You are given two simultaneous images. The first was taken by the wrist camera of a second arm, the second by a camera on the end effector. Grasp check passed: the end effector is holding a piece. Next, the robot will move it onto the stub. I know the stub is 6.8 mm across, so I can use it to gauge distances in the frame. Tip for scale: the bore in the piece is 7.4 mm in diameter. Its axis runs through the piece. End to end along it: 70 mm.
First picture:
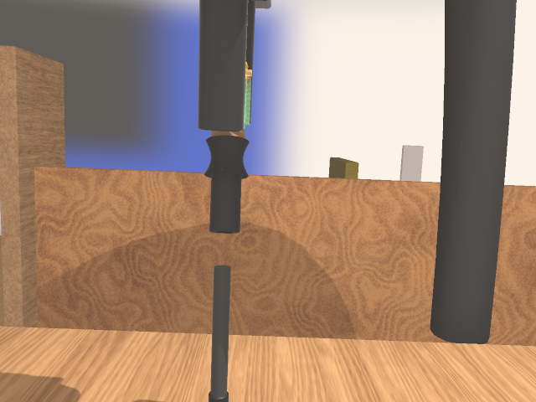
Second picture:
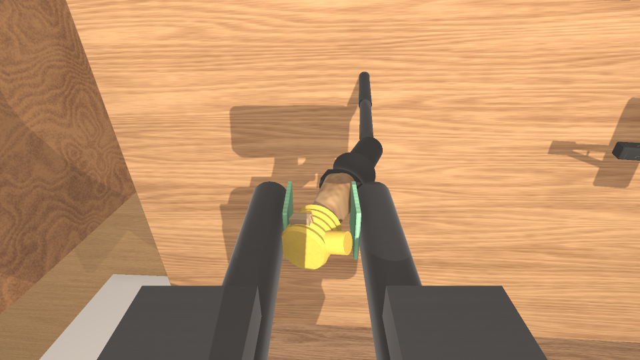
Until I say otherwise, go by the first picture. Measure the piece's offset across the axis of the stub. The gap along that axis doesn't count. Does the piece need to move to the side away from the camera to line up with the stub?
Yes

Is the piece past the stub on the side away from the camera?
No

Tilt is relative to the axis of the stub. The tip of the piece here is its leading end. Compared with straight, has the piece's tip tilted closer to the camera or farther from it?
Closer to the camera.
